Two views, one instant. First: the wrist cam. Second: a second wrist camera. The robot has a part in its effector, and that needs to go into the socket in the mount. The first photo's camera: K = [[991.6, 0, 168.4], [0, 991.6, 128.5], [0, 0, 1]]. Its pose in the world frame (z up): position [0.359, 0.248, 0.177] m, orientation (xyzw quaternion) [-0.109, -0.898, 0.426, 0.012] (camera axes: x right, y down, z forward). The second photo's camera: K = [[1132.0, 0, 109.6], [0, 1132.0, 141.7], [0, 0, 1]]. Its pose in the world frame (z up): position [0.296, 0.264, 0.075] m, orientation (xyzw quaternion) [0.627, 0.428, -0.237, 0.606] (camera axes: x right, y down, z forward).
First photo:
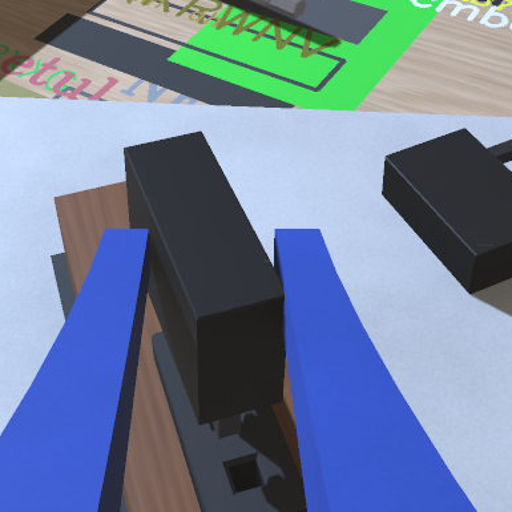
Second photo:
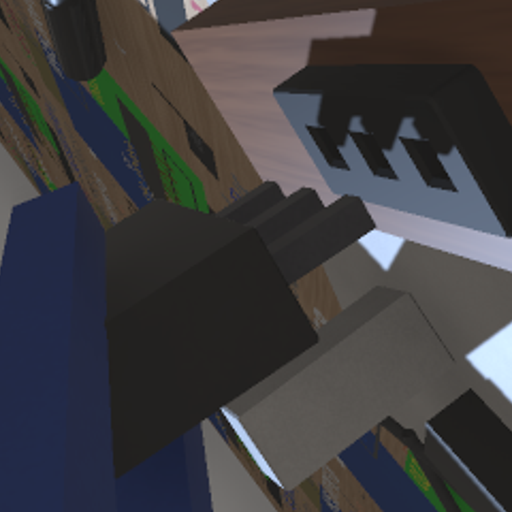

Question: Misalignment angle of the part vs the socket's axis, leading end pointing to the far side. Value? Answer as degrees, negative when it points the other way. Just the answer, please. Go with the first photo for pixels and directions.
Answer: -1
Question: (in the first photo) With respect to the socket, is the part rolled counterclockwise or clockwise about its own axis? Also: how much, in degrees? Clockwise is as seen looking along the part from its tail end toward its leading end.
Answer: 2 deg counterclockwise
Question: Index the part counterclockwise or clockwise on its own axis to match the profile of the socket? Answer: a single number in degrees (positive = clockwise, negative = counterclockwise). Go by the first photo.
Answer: 2
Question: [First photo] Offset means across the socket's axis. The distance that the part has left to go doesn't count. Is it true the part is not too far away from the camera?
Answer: No
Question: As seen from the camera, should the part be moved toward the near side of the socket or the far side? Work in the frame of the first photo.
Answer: near
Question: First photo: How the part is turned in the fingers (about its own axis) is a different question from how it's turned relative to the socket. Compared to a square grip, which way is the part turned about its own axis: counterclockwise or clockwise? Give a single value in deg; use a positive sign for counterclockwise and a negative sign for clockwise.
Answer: 19
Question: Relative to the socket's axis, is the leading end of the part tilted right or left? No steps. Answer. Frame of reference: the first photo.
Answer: Left
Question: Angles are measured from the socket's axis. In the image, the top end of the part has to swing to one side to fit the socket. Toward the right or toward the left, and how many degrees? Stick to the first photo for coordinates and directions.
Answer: Toward the left, 2°
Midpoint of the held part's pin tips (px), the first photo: [201, 368]
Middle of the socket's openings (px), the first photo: [224, 411]
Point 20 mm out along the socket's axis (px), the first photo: [219, 336]
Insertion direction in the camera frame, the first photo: [0.07, 0.77, 0.64]
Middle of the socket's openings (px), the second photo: [372, 155]
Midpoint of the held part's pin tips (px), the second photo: [316, 201]
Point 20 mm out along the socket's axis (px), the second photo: [226, 260]
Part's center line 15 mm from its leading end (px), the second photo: [206, 273]
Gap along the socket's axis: 0.0067 m
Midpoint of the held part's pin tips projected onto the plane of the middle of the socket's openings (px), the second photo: [363, 167]
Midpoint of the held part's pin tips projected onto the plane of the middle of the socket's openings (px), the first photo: [203, 392]
